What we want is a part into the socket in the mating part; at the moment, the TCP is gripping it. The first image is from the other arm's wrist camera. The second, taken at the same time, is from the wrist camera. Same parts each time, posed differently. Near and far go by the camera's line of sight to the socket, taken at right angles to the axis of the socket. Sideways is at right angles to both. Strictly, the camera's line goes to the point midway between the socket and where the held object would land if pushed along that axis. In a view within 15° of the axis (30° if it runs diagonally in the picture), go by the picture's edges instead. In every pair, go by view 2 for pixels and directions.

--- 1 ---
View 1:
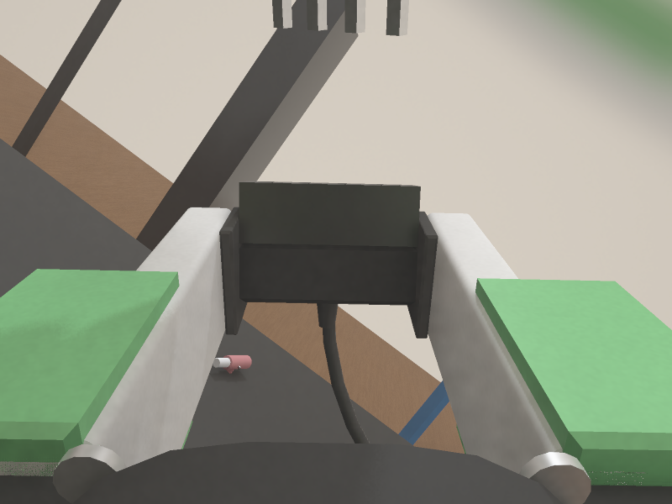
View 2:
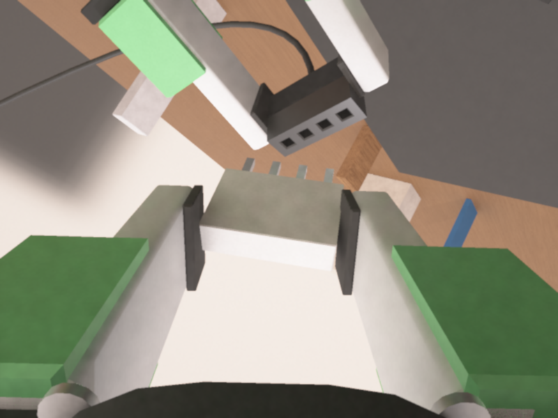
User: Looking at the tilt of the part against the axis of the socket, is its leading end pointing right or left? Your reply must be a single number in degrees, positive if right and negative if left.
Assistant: 9
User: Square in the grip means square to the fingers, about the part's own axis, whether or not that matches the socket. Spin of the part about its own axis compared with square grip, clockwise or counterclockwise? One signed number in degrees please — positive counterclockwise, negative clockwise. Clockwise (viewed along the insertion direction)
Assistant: 0
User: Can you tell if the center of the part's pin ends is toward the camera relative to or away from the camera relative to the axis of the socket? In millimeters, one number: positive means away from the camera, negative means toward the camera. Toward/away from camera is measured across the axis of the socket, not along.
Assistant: -12.0
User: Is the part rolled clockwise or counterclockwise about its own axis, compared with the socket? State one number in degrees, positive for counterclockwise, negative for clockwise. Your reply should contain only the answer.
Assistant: -38
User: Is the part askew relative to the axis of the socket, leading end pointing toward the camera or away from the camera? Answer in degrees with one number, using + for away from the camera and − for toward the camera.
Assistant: 17
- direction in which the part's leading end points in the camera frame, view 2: [0.19, -0.64, 0.75]
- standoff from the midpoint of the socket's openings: 25.8 mm

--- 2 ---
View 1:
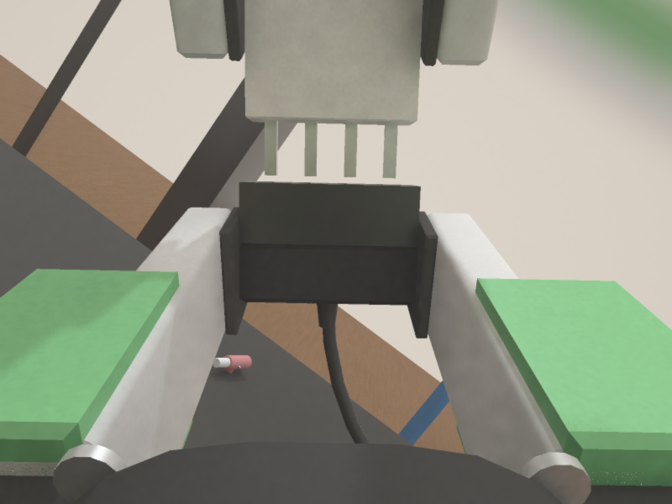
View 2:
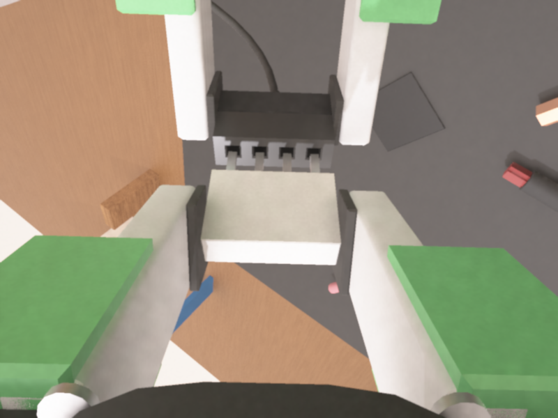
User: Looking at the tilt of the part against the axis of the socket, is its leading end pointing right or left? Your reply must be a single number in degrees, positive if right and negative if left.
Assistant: 0
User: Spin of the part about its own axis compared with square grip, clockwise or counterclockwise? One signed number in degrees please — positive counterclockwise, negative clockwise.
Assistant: 0
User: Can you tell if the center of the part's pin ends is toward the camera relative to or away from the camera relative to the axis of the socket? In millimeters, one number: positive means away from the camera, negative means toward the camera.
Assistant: 0.0
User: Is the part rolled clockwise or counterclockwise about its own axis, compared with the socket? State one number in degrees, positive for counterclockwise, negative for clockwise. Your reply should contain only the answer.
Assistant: 0
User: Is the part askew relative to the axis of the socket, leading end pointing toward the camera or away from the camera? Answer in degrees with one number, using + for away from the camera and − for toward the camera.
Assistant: 0
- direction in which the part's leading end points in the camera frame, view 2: [0.01, -0.76, 0.65]
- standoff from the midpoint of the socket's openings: 1.4 mm

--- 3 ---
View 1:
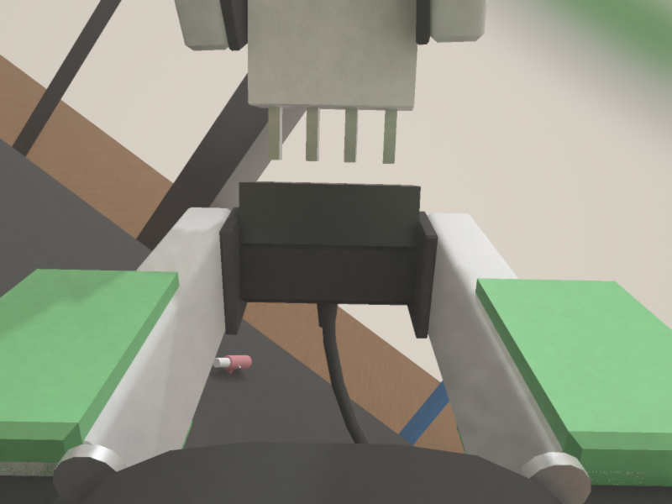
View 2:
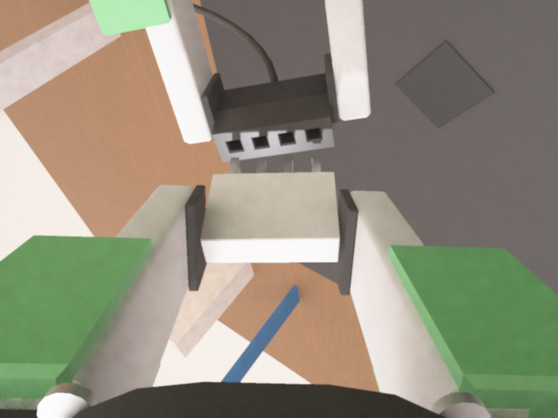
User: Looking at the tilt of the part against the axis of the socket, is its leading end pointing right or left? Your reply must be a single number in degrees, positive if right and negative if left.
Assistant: 1
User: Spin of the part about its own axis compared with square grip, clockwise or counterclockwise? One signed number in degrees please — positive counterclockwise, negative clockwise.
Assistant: 5
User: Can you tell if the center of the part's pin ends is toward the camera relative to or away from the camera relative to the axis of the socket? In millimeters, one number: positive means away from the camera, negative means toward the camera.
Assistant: 3.5
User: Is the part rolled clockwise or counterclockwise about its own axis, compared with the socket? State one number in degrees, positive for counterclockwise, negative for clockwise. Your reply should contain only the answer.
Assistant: -8
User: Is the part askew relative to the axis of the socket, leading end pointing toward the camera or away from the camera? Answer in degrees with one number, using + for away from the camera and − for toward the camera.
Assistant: 3
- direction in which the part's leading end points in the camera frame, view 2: [0.03, -0.72, 0.70]
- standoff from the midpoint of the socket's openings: 4.5 mm

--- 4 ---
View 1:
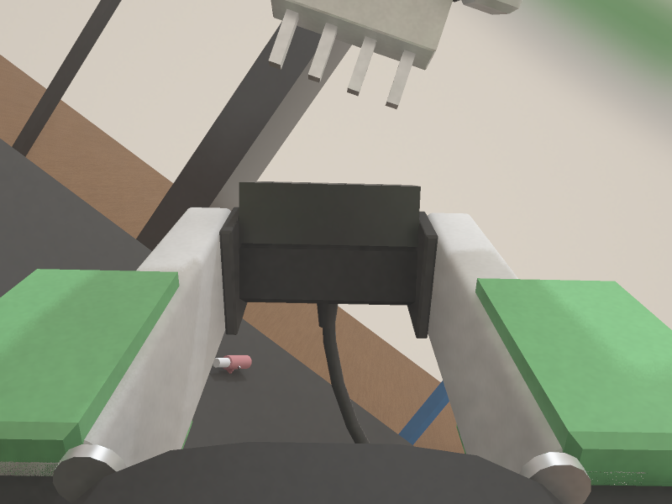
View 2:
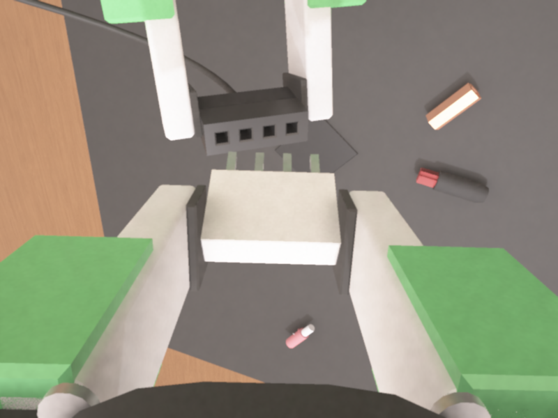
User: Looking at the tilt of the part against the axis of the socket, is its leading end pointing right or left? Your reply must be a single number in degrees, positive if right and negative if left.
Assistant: 21
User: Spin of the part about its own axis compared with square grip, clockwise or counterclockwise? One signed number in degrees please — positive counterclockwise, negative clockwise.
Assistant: 0
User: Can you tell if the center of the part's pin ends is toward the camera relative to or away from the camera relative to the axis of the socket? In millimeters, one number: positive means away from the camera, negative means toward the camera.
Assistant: -1.9
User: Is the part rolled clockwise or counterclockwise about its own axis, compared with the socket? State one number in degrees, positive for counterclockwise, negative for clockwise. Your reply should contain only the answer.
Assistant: 0
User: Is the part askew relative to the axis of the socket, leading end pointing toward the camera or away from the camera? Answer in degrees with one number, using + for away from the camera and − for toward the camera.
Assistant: -4
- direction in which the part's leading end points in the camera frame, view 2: [0.01, -0.76, 0.65]
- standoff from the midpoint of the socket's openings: 19.0 mm
